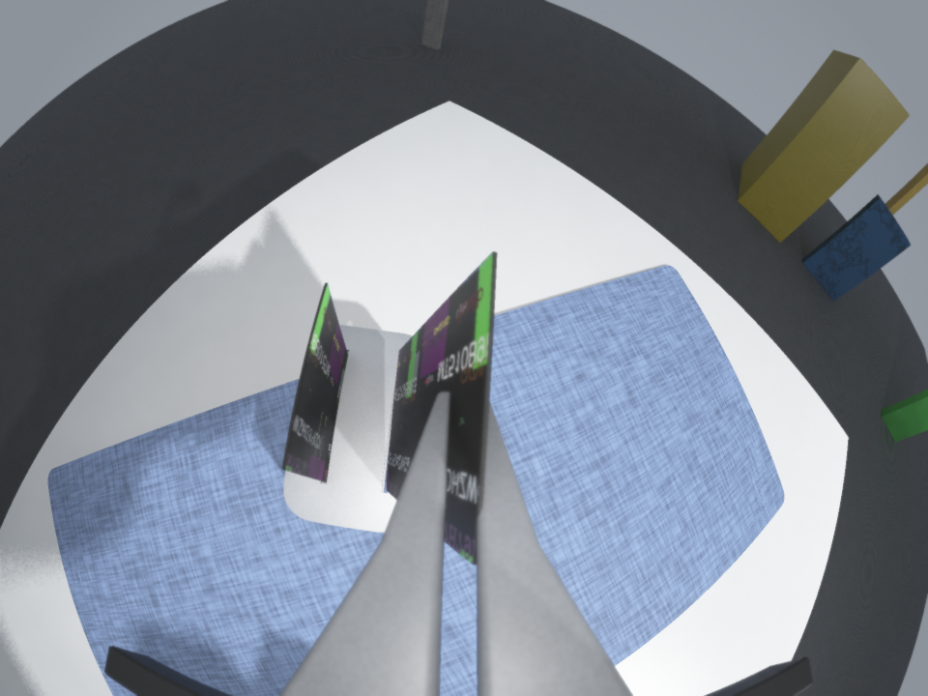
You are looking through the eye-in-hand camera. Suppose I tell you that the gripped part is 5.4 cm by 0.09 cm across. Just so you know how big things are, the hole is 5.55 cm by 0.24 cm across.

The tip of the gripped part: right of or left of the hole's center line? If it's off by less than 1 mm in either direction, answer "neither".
neither
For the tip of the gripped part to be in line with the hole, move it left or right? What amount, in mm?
0 mm
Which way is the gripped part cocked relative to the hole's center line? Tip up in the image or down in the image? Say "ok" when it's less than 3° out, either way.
Up
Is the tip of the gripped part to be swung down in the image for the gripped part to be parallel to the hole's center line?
Yes
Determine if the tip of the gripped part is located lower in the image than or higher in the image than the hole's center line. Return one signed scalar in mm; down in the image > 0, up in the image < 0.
0
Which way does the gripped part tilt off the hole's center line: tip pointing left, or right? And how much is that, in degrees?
12° left
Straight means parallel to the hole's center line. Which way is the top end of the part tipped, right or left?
It's tipped right.
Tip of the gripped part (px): [392, 419]
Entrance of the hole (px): [392, 422]
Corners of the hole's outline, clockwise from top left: [398, 356], [404, 357], [387, 493], [381, 492]
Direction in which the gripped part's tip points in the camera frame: [-0.37, 0.20, 0.91]
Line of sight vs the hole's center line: 12°
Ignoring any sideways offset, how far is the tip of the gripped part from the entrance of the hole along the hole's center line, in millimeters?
Can't tell exactly from nearly end-on: roughly 0 to 9 mm. A look from the side would help.
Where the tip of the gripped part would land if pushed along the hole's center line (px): [392, 422]
